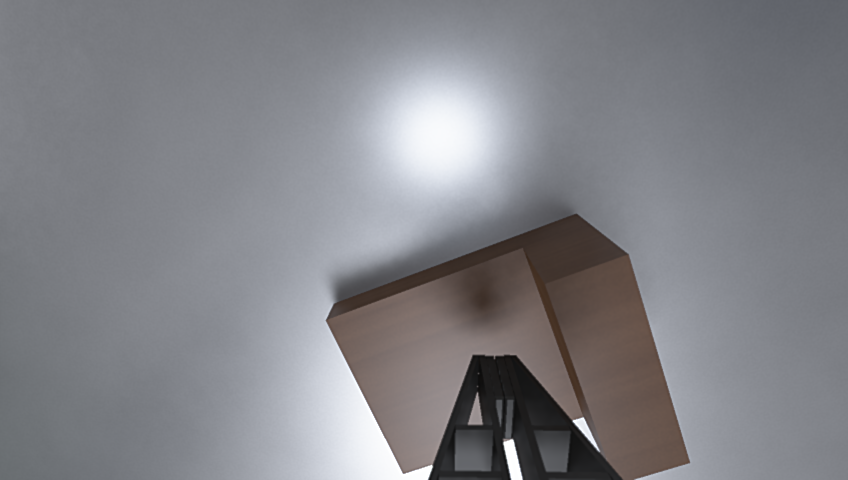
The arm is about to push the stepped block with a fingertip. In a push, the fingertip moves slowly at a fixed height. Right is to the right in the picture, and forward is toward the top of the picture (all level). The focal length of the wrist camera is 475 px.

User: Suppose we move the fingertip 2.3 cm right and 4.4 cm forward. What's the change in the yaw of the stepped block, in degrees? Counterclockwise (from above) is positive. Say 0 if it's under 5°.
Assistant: -24

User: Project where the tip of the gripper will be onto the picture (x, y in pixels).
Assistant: (595, 211)

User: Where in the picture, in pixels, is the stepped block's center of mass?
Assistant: (522, 349)
